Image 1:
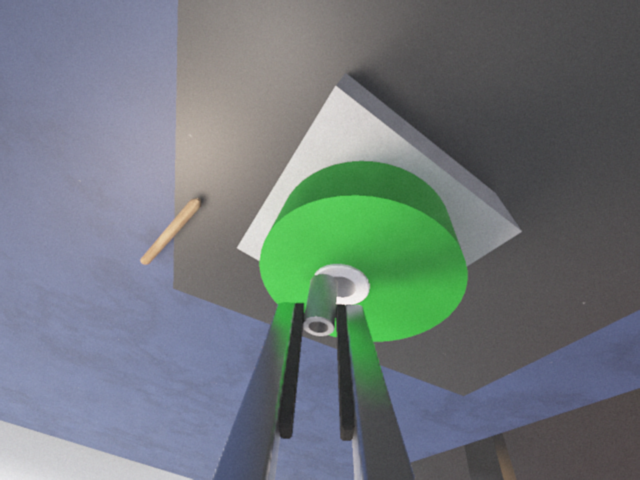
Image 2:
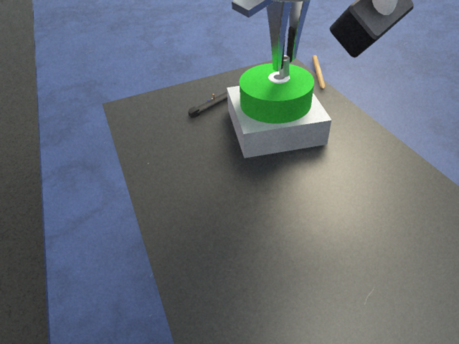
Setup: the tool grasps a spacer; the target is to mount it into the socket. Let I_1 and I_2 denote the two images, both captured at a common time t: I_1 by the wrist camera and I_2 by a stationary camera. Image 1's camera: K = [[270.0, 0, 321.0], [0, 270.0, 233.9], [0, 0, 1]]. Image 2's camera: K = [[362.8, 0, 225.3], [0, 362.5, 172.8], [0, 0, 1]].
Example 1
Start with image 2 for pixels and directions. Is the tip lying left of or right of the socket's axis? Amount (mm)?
Right, 4.3 mm

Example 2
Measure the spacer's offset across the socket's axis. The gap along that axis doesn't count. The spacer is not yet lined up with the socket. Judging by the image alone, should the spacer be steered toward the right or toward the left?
Toward the left

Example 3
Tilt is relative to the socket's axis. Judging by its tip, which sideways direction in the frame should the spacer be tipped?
Left

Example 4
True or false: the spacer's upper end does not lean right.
true

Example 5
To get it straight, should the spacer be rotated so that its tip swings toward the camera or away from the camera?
Toward the camera

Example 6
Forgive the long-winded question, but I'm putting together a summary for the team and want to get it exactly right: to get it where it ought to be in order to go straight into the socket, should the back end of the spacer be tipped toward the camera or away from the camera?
Away

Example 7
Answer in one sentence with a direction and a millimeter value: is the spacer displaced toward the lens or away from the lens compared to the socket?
It is displaced 3.1 mm away from the lens.

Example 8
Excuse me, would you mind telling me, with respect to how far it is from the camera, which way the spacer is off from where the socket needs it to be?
Too far from the camera
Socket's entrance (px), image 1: (340, 287)
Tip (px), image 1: (324, 283)
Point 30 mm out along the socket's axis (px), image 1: (325, 386)
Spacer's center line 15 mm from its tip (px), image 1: (318, 325)
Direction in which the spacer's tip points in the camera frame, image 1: [0.11, -0.62, 0.78]
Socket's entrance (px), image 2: (279, 76)
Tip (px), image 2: (284, 74)
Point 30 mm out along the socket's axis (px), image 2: (280, 42)
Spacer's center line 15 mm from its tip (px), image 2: (284, 58)
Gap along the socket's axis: 0.4 mm
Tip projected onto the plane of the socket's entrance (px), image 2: (284, 75)
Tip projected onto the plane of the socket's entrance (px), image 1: (324, 282)

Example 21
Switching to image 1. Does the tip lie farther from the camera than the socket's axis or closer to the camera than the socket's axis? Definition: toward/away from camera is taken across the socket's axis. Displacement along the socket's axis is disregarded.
Closer

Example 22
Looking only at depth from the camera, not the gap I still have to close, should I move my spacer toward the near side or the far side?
Toward the far side.
